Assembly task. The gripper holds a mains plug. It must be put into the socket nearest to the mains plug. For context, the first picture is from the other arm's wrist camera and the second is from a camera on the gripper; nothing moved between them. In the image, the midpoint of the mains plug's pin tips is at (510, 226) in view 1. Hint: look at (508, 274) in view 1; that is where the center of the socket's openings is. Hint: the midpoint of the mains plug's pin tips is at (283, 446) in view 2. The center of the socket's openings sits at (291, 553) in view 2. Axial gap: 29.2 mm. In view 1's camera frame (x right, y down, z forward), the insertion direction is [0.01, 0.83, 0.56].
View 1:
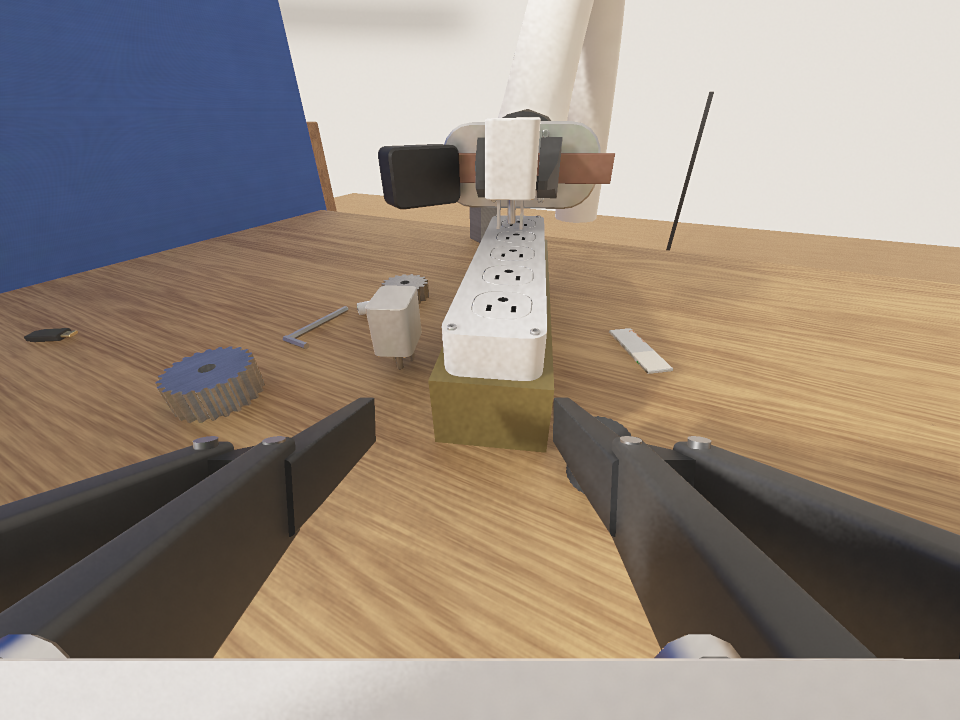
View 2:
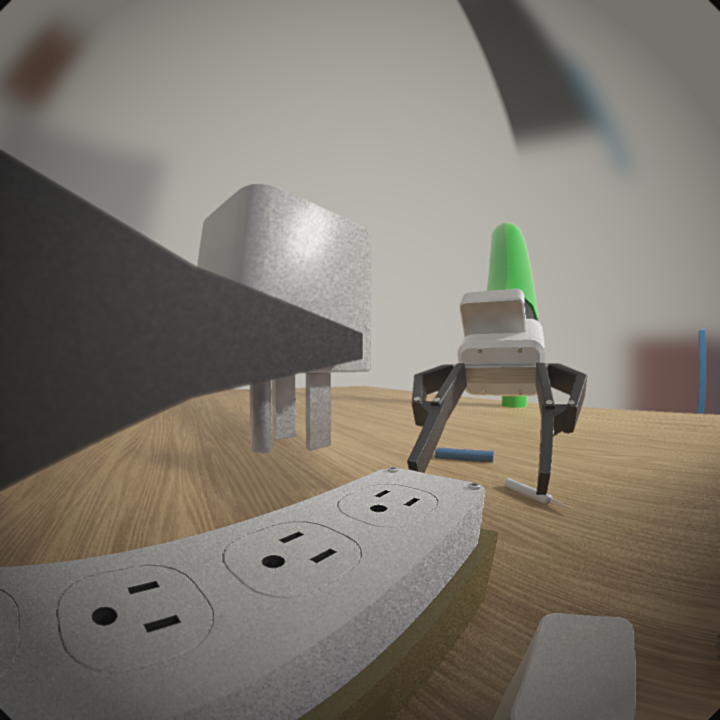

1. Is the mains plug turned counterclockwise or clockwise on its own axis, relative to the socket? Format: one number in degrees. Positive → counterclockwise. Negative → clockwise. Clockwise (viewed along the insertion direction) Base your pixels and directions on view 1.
0
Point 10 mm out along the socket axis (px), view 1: (508, 258)
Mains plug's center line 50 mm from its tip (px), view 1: (514, 122)
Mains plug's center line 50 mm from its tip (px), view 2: (288, 232)
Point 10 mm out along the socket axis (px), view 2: (288, 520)
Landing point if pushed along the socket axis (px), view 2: (290, 552)
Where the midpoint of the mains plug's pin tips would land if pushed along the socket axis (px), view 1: (508, 274)
